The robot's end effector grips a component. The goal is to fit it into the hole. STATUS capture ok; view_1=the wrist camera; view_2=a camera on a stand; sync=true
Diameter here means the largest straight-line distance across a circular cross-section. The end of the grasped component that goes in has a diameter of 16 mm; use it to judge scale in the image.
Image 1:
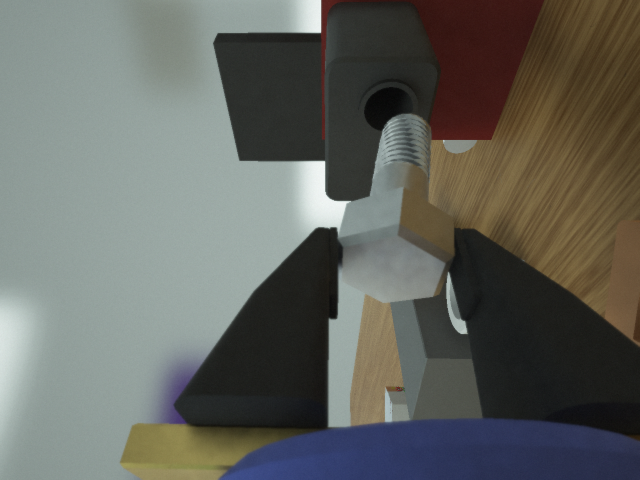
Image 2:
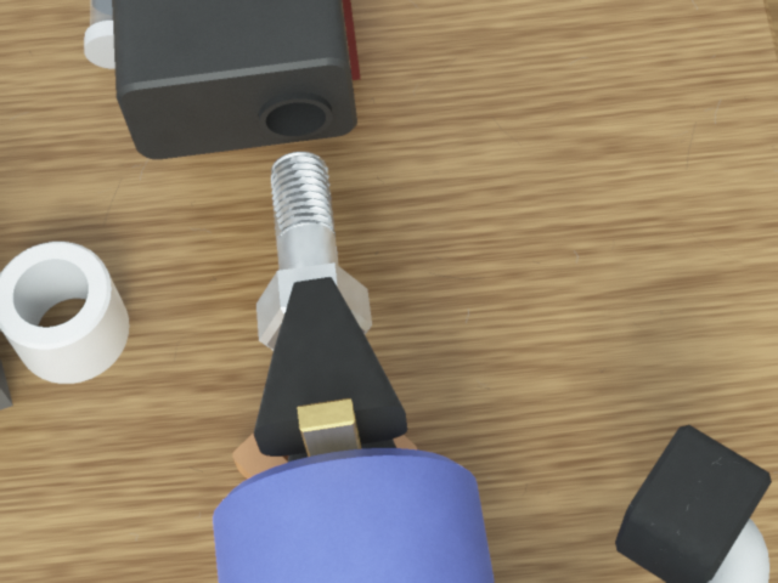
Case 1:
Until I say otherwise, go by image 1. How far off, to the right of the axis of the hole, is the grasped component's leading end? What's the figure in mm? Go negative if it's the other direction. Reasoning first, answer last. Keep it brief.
Leading end at [406, 134], hole at [388, 110]
Gap along the axis ≈ 13.2 mm
Pushed straight in, it lands at [401, 112]
Its miss has a component of 12.7 px to the right
Scale that way ≈ 2.99 px/mm
Offset = 12.7 / 2.99 = 4.2 mm
Answer: 4.2

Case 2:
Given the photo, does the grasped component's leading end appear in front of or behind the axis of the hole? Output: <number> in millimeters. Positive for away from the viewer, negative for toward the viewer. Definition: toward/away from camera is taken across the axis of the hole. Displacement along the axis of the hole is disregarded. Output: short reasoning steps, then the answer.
Image 1: leading end at [406, 134], hole at [388, 110]
Image 2: leading end at [298, 169], hole at [295, 119]
Let g be the gap along the axis, d the offset away from image 1's camera, and s the offset to the right in image 1
s ≈ 4.2 mm
In image 1 it looks 8.6 mm out along the axis: 0.51 g + 0.86 d - 0.03 s = 8.6
In image 2 it looks 13.7 mm out along the axis: 0.84 g + 0.19 d + 0.51 s = 13.7
Solving: g = 13.2 mm, d = 2.3 mm
Answer: 2.3

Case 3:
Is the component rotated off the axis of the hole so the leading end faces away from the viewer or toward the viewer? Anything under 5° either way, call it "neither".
neither

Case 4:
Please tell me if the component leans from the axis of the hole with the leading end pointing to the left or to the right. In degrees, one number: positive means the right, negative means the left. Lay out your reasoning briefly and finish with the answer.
Leading end at [406, 134]
50 mm back along its center line: [392, 249]
If it were straight, that would be at [432, 254]
The difference has a component of 37.8 px to the left
At about 4.32 px/mm, that's 37.8 / 4.32 = 8.7 mm
Its back end leans asin(8.7 / 50) = 10° that way, so its leading end points to the right
Answer: 10
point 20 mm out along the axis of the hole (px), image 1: [394, 144]
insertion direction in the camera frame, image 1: [0.03, -0.75, 0.66]
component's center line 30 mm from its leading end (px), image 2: [307, 254]
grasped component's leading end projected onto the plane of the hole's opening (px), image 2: [294, 129]
